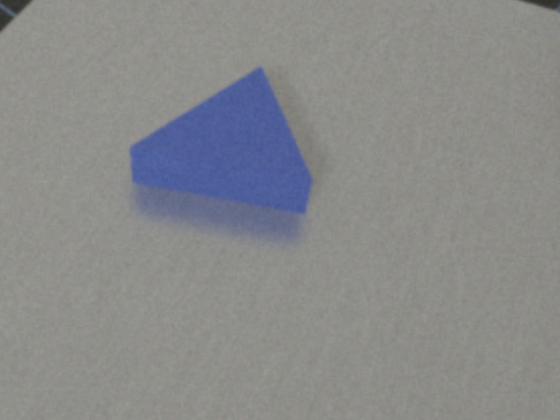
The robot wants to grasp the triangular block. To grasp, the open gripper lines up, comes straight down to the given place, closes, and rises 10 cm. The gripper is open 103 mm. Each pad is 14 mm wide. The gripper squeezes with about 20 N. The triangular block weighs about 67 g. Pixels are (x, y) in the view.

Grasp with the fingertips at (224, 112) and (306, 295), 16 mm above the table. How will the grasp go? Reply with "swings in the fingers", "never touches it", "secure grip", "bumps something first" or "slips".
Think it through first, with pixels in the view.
Way in: a finger hits the triangular block at (233, 92).
Answer: bumps something first
